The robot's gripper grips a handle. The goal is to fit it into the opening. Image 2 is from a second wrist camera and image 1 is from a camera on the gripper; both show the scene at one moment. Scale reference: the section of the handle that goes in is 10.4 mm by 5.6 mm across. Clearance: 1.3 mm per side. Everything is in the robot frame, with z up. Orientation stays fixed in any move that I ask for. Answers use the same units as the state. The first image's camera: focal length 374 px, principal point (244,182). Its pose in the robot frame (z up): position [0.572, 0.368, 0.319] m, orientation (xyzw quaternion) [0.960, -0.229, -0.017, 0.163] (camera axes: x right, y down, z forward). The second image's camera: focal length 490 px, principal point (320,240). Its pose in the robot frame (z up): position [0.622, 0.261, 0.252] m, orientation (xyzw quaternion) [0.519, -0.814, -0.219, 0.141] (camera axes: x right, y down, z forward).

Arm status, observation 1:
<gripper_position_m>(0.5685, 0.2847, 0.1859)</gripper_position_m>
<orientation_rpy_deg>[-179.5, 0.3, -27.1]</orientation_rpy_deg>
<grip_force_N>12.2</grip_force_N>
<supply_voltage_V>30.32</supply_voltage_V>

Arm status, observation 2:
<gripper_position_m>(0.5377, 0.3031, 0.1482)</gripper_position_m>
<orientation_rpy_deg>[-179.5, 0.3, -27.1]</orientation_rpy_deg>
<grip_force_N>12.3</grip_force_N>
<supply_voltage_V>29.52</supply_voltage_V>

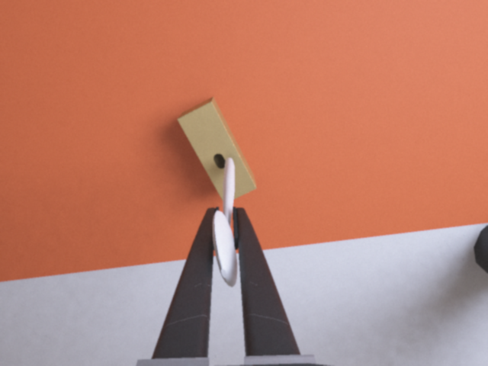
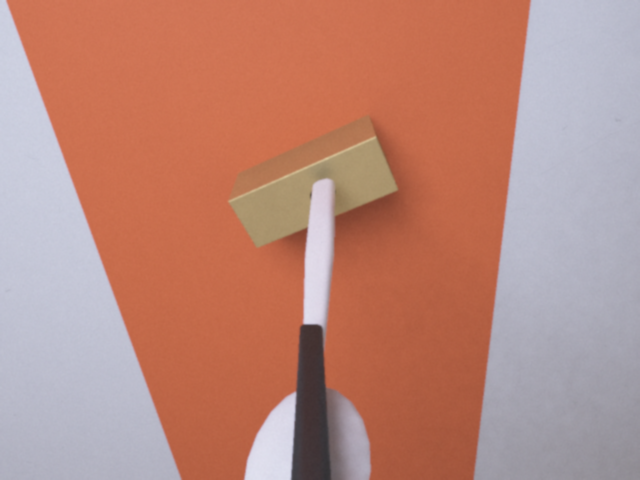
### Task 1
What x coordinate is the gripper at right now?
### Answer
0.5377 m
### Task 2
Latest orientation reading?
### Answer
[-179.5, 0.3, -27.1]
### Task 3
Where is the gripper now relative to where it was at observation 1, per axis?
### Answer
(-0.0308, 0.0184, -0.0377)
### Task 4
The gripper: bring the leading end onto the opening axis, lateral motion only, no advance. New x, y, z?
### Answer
(0.5308, 0.3069, 0.1482)
